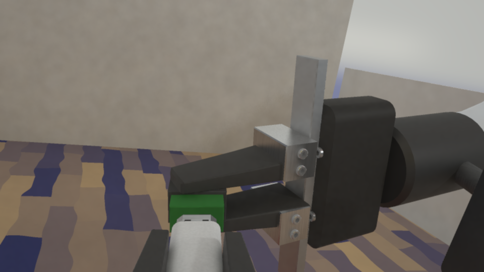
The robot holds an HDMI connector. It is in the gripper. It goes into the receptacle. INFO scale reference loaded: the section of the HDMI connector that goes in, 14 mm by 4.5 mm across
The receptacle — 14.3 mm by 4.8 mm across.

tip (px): [196, 220]
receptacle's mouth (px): [196, 219]
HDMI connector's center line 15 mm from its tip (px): [195, 244]
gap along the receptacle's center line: 12 mm
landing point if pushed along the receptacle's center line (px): [197, 204]
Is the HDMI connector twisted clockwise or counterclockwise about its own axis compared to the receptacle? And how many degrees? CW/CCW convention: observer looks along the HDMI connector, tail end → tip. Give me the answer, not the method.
0 degrees
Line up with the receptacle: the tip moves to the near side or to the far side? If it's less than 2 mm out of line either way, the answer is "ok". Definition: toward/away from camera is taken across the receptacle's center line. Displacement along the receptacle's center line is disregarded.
far side
